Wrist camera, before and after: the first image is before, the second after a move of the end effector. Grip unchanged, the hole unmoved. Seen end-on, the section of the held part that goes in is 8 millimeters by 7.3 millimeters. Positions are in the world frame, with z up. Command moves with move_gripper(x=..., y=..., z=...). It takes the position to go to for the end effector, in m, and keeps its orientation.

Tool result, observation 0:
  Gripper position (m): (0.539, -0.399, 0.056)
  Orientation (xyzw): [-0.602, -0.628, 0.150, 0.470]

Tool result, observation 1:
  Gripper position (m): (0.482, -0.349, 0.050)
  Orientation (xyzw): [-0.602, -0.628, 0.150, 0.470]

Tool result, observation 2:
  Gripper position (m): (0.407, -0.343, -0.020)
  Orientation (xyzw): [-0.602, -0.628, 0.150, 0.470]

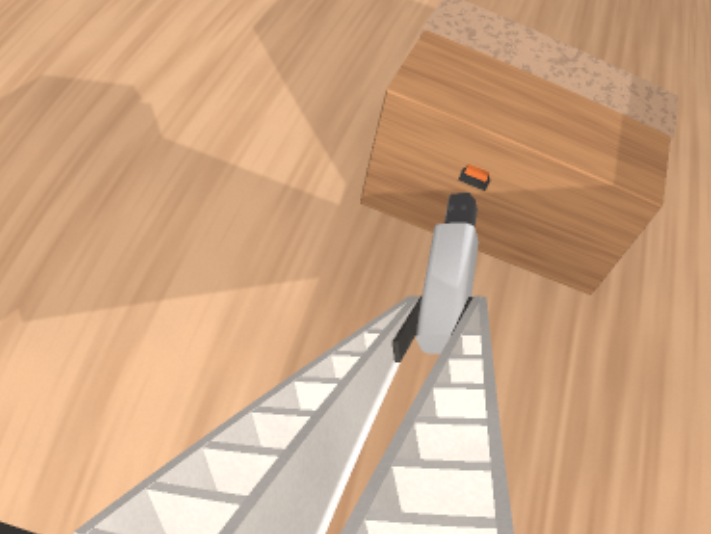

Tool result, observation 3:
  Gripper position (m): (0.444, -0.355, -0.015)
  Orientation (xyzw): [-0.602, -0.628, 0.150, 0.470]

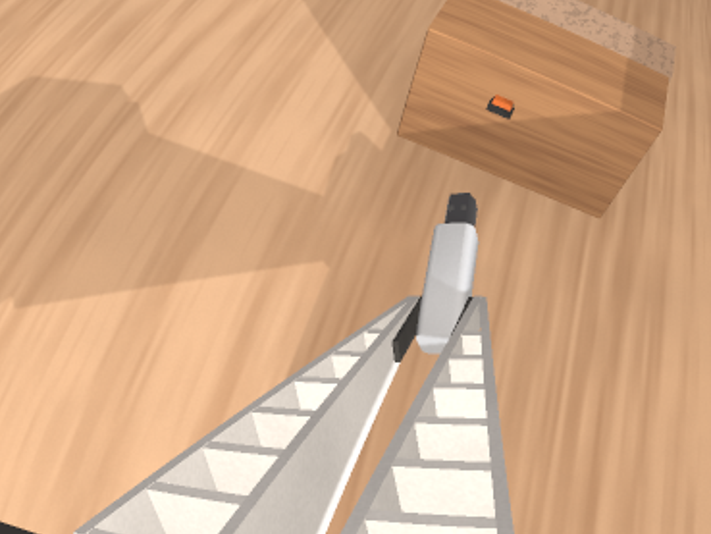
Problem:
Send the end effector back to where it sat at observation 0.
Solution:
move_gripper(x=0.539, y=-0.399, z=0.056)
